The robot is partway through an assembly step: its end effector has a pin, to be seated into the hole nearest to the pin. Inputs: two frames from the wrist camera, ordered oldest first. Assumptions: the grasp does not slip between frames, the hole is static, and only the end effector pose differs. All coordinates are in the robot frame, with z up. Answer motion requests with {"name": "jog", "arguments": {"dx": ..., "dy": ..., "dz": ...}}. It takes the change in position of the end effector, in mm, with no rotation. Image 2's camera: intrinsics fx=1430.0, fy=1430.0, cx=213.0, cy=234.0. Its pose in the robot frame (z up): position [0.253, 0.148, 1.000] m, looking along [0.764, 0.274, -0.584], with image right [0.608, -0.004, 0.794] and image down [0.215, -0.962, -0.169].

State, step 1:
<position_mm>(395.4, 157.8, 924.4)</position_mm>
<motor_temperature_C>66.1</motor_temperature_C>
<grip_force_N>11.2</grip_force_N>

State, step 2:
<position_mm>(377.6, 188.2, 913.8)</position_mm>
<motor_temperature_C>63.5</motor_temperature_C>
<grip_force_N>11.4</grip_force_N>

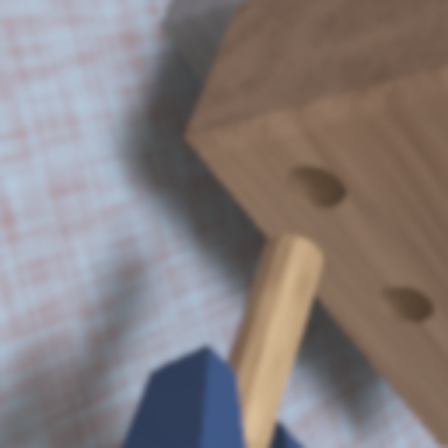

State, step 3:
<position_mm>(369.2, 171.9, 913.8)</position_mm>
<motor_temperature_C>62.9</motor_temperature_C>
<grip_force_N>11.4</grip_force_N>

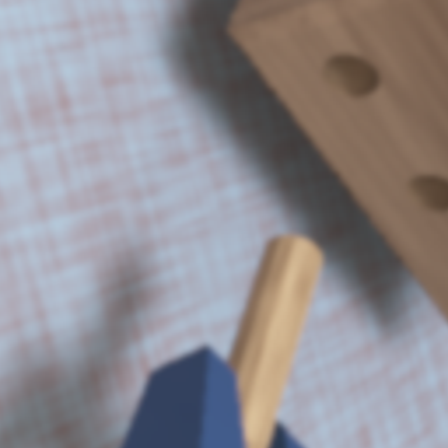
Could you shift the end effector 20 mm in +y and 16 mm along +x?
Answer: {"name": "jog", "arguments": {"dx": 16.0, "dy": 20.0, "dz": 0.0}}
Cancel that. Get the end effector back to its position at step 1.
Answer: {"name": "jog", "arguments": {"dx": 26.2, "dy": -14.1, "dz": 10.6}}
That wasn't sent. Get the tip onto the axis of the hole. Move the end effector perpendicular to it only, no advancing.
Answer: {"name": "jog", "arguments": {"dx": 0.1, "dy": 0.0, "dz": 0.0}}
